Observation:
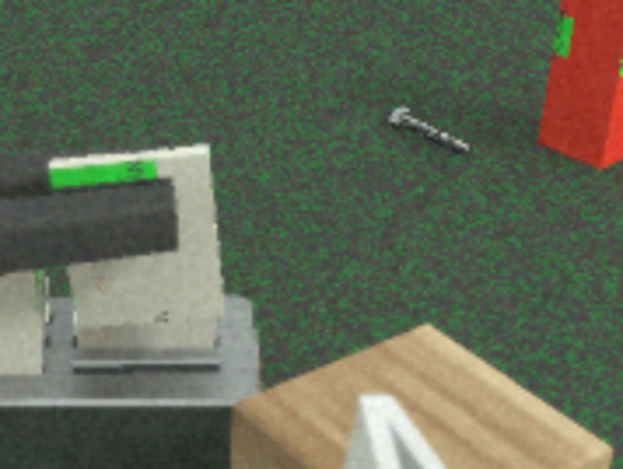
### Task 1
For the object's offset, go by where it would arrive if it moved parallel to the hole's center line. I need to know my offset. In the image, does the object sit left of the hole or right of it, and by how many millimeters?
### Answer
Right of it, 1.1 mm
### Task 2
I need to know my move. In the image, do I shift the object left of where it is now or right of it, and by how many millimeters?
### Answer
Left of it, 1.1 mm
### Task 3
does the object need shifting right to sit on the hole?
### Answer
no
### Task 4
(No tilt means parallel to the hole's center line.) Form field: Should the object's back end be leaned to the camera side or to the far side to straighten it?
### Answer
The back end should be leaned 6° to the far side.
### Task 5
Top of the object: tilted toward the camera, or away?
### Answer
Toward
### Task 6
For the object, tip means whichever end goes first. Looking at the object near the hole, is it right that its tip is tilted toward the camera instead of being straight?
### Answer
No
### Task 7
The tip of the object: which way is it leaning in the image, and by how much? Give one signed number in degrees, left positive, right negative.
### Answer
-6°
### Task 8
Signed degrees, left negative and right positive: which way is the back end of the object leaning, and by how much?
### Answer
-6°
